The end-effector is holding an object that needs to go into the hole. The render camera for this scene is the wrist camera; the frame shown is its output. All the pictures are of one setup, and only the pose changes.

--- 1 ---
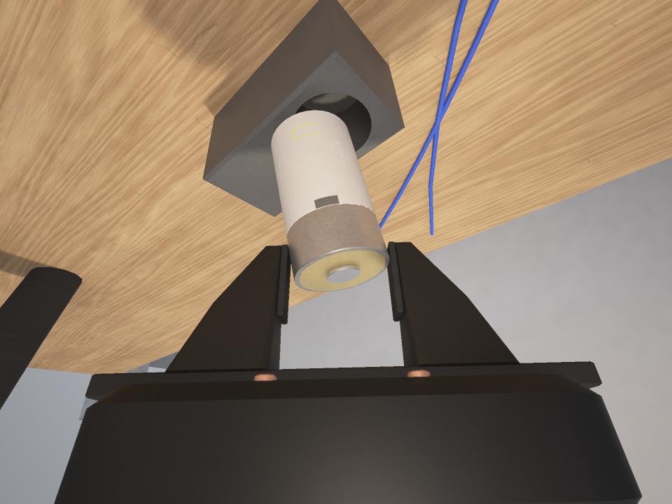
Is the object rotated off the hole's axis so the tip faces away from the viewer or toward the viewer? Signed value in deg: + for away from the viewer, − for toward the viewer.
-3.3
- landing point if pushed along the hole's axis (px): (310, 131)
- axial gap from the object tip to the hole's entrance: 7.3 mm

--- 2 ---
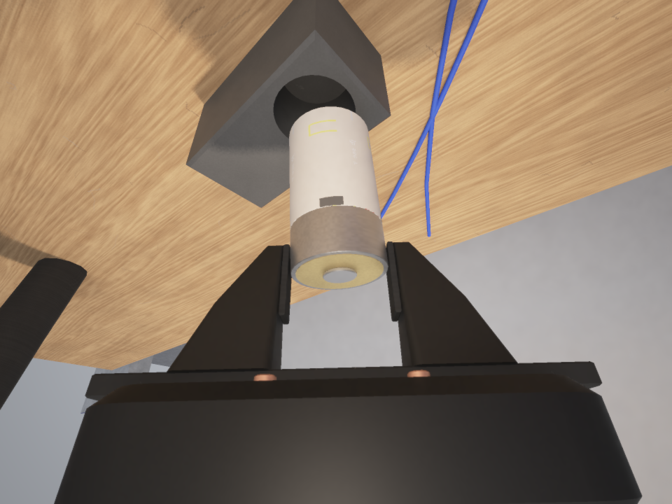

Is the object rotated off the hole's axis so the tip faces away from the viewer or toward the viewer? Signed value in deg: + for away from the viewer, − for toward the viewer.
-5.7
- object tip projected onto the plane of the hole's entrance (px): (328, 125)
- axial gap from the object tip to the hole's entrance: 8.6 mm

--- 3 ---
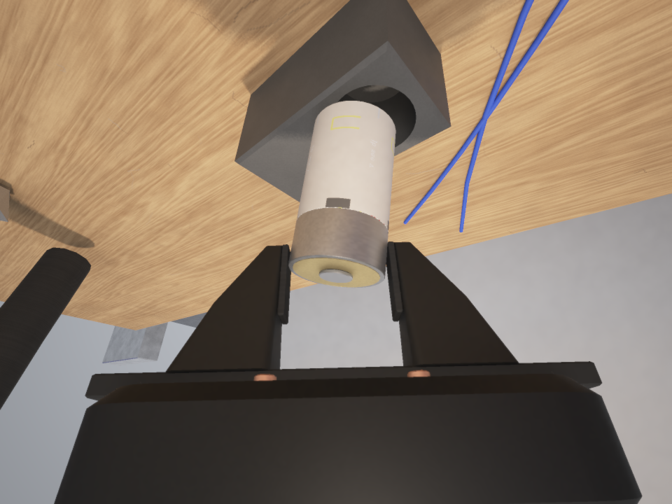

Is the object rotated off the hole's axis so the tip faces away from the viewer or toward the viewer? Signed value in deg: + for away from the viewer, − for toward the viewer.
-5.0
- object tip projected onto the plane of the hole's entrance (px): (354, 125)
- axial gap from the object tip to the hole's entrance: 3.8 mm

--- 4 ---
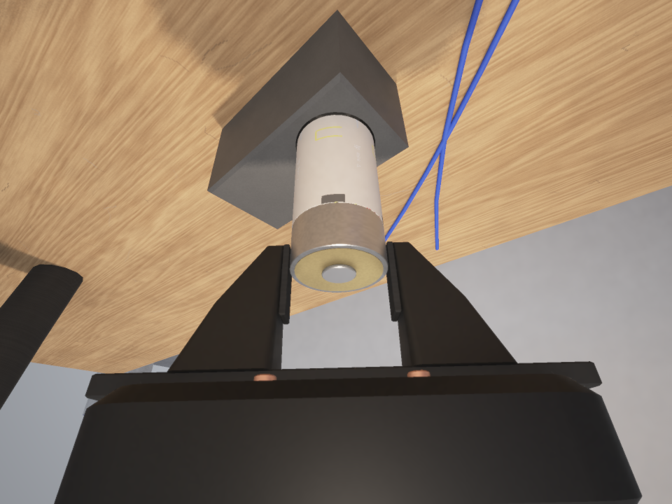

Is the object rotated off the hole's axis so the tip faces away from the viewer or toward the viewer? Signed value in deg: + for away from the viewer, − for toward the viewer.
0.0
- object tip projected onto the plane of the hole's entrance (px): (335, 147)
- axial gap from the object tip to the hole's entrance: 0.5 mm

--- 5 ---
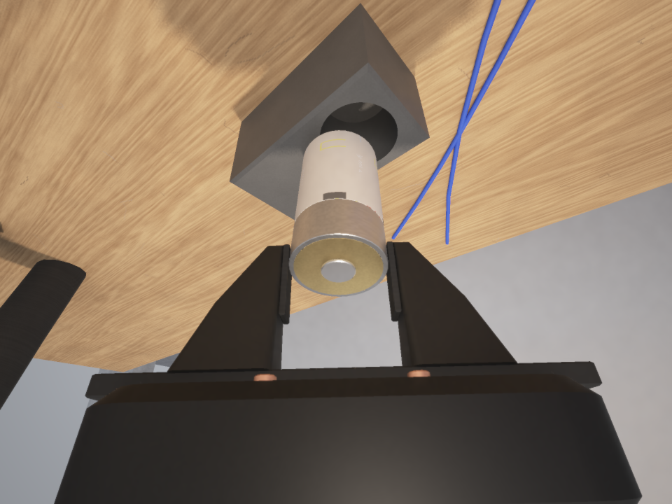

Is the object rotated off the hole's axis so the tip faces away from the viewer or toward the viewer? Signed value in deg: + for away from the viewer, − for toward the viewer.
9.8
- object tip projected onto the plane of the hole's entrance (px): (339, 153)
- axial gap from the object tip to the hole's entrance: 7.1 mm

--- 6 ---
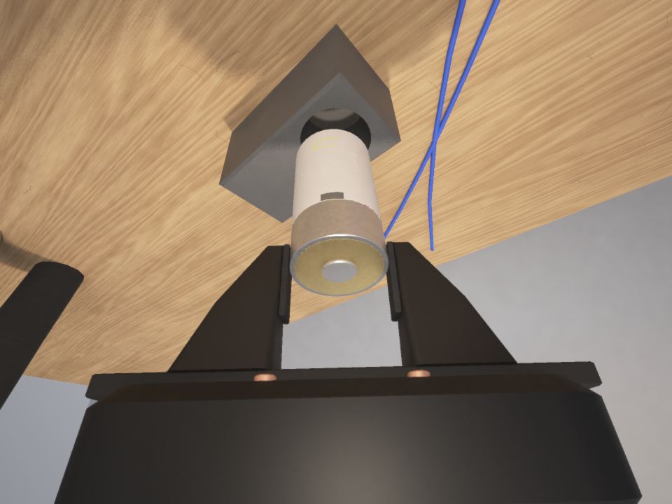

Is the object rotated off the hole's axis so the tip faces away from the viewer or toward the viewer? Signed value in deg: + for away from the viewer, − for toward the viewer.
5.2
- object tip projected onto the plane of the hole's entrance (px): (332, 138)
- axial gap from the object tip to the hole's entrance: 17.8 mm

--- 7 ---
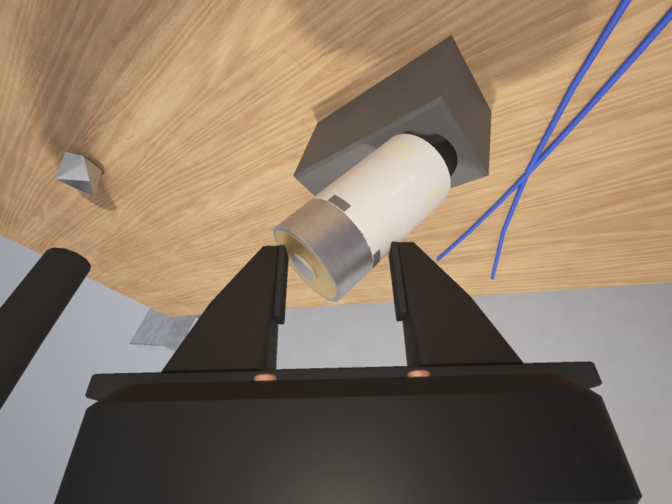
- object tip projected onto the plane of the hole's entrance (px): (421, 142)
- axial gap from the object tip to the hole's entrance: 18.2 mm
